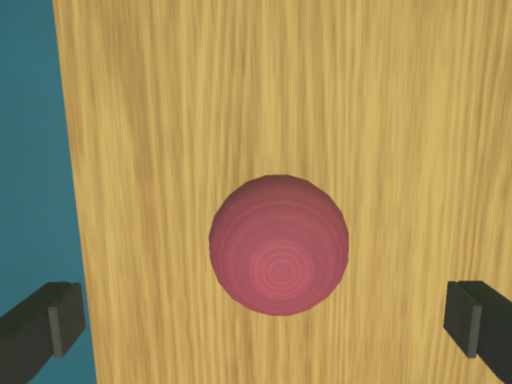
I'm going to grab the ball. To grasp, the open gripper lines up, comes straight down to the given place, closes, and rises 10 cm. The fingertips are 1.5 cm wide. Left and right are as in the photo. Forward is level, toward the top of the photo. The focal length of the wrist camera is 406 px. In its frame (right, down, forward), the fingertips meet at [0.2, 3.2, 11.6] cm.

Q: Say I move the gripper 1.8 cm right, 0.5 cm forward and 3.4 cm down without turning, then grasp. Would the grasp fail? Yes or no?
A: No

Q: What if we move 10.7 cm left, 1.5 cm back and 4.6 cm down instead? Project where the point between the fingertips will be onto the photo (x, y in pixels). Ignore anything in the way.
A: [0, 280]

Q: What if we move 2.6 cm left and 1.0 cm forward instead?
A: [170, 271]

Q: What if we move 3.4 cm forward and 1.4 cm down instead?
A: [263, 179]

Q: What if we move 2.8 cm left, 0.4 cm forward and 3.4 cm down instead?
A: [186, 248]

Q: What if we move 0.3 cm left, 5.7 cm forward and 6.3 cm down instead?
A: [255, 101]
